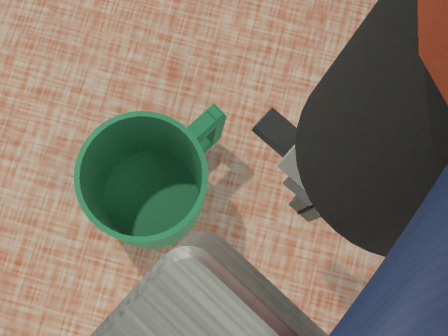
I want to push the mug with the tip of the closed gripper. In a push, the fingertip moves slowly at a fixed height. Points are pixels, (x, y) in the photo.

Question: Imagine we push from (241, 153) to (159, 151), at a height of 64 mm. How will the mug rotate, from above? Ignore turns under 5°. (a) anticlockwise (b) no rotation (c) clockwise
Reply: a

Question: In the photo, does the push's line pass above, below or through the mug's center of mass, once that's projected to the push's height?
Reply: Above it
